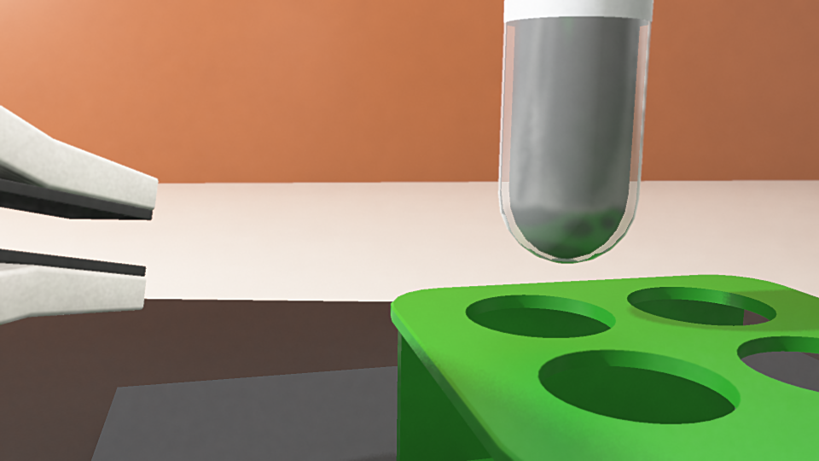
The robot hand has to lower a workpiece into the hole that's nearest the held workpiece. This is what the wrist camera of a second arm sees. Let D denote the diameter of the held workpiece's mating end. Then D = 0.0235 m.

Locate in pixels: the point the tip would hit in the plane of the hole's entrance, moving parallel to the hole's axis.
(561, 317)
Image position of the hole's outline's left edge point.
(465, 309)
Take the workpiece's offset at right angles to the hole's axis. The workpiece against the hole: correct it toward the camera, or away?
away
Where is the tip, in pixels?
(564, 260)
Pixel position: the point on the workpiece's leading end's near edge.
(564, 263)
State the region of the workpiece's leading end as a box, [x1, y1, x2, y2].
[550, 258, 577, 263]
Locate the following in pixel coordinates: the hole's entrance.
(539, 314)
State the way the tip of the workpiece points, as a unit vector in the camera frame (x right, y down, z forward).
[-0.02, 0.98, 0.18]
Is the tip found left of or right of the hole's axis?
right
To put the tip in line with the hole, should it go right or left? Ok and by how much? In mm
left, 3.8 mm
